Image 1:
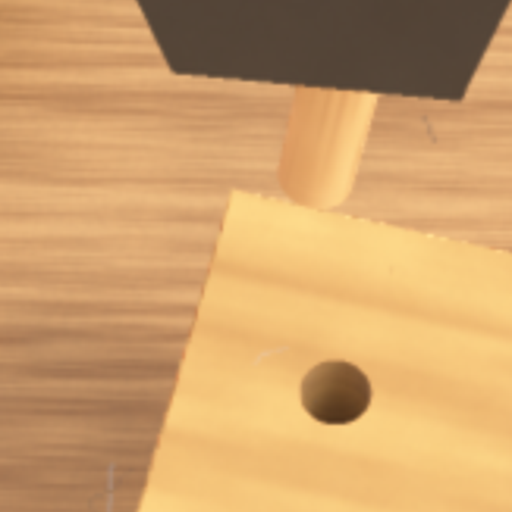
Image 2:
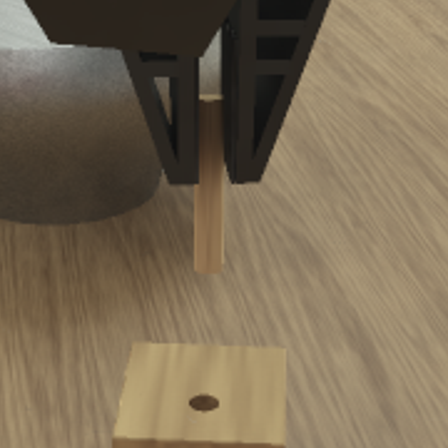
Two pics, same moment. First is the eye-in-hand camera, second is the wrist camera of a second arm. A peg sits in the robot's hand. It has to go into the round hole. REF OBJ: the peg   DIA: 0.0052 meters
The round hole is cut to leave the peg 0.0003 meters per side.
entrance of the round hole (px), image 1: (335, 392)
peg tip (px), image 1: (315, 175)
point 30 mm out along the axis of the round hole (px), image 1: (349, 173)
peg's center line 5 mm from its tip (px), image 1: (326, 132)
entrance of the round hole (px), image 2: (204, 402)
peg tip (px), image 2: (208, 269)
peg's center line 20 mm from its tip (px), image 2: (208, 160)
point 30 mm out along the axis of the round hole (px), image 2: (205, 262)
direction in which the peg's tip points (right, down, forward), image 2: [0.03, 0.88, 0.47]
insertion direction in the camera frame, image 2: [0.02, 0.82, 0.57]
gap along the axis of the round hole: 30 mm
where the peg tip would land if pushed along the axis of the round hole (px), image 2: (206, 409)
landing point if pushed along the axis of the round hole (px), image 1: (307, 393)

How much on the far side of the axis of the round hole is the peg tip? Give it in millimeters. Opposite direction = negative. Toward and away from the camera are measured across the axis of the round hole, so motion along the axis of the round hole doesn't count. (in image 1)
0

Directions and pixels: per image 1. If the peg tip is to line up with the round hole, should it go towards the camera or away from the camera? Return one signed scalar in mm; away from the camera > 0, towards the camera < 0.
0

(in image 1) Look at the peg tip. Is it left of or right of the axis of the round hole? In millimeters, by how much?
2 mm left

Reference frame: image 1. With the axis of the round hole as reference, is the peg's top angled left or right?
right

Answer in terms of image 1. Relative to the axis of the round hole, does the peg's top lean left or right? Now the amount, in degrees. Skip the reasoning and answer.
6.9° right
